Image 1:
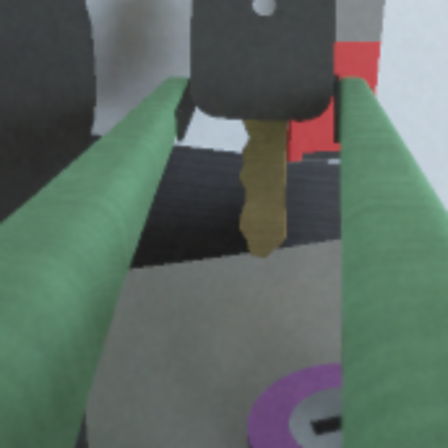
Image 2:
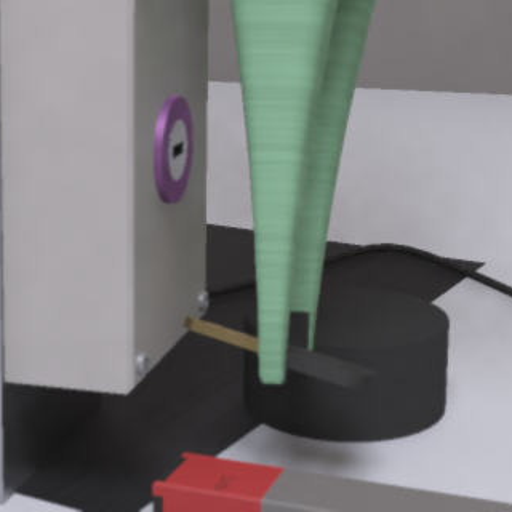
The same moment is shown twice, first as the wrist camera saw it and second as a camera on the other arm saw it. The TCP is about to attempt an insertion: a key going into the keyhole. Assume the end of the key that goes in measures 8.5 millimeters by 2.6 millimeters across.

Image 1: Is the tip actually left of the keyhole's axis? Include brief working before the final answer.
Tip at (259, 254), keyhole at (345, 422)
Gap along the axis ≈ 1.8 mm
Pushed straight in, it lands at (259, 263)
Its miss has a component of 77.2 px left
Scale that way ≈ 6.64 px/mm
Offset = 77.2 / 6.64 = 11.6 mm
Final answer: yes
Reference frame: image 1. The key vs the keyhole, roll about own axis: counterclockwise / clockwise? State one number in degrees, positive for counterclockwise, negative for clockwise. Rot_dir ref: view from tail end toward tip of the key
-17
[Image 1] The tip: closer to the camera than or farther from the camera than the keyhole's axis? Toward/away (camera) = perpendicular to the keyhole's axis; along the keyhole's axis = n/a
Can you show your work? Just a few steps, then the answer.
Image 1: tip at (259, 254), keyhole at (345, 422)
Image 2: tip at (186, 321), keyhole at (177, 149)
Let g be the gap along the axis, d the offset away from image 1's camera, and s the offset to the right in image 1
s ≈ -11.6 mm
In image 1 it looks 28.6 mm out along the axis: 0.74 g + 0.68 d + 0.05 s = 28.6
In image 2 it looks 41.6 mm across the axis (down is positive): 1.0 d - 0.05 s = 41.6
Solving: g = 1.7 mm, d = 41.0 mm
Final answer: farther
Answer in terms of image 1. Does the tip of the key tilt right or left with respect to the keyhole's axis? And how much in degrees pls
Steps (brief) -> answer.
Tip at (259, 254)
30 mm back along its center line: (262, 81)
If it were straight, that would be at (250, 90)
The difference has a component of 10.7 px right
At about 6.2 px/mm, that's 10.7 / 6.2 = 1.7 mm
Its tail end leans asin(1.7 / 30) = 3° that way, so its tip points left
Final answer: left, 3°
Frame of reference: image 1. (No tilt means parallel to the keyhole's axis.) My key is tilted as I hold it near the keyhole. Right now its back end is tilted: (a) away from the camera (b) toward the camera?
a
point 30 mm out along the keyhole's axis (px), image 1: (343, 225)
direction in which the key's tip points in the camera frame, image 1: [-0.03, 1.00, 0.08]
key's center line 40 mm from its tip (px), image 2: (340, 372)
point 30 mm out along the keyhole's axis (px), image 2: (301, 157)
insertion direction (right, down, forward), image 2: [-0.98, -0.05, 0.21]
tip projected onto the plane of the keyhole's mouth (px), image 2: (178, 320)
